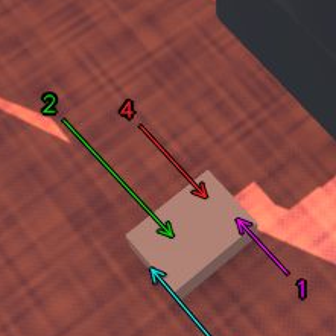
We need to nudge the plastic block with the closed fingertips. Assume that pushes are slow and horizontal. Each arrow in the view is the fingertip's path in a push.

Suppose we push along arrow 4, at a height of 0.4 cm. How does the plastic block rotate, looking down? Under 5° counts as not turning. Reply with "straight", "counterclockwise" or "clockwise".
clockwise
